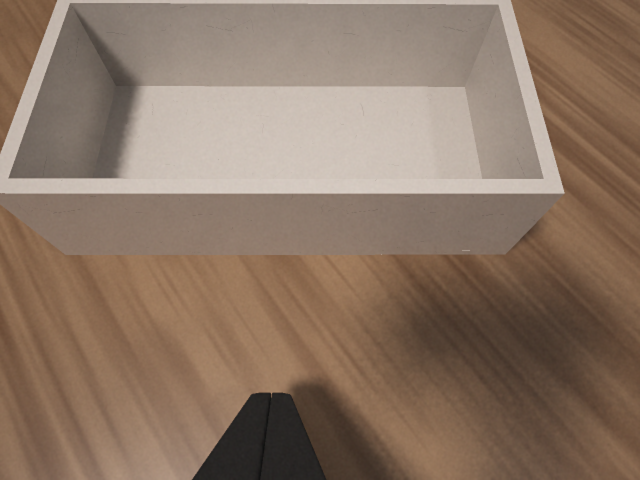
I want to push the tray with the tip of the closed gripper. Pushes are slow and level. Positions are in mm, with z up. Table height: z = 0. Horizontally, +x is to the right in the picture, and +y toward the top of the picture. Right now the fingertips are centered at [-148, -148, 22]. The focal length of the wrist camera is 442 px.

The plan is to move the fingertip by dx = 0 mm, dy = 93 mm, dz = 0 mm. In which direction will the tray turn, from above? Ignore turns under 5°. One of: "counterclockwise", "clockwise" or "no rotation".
no rotation

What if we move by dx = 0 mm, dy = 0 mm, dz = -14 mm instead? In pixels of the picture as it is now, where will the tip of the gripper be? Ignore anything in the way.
[276, 404]

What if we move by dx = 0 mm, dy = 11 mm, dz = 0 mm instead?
[273, 346]

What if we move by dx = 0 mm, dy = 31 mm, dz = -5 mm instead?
[278, 274]

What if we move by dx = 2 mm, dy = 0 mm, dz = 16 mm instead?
[273, 389]
